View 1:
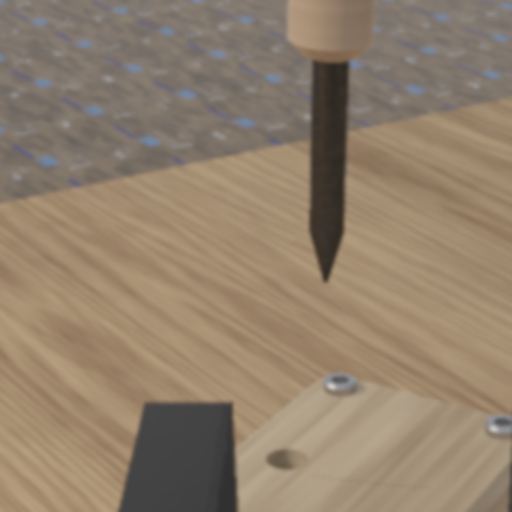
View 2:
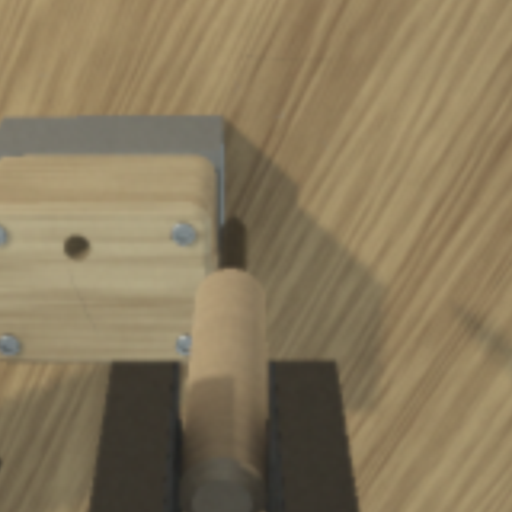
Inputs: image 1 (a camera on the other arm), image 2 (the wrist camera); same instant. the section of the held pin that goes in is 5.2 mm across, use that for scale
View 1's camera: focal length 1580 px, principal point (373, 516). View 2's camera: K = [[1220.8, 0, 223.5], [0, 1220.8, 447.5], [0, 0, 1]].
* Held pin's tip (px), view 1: (325, 282)
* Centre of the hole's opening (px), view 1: (287, 459)
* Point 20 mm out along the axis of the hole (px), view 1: (288, 319)
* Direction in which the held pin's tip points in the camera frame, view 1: [-0.04, 0.85, 0.52]
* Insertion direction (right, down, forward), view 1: [-0.04, 0.85, 0.53]
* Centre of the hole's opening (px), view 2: (77, 248)
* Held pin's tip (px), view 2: (234, 216)
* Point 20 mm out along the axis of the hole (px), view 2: (63, 292)
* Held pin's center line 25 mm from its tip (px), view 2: (231, 274)
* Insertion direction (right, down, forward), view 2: [0.03, -0.55, 0.83]
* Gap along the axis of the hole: 11 mm
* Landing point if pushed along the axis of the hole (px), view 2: (235, 194)
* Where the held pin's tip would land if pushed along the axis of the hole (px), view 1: (324, 349)
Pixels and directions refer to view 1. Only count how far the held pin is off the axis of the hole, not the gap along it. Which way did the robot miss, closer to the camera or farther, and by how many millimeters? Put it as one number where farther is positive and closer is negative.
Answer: +33 mm
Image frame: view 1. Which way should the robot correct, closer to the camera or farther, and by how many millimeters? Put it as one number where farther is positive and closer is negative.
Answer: -33 mm
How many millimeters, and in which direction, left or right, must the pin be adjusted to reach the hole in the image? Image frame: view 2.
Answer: 29 mm, left
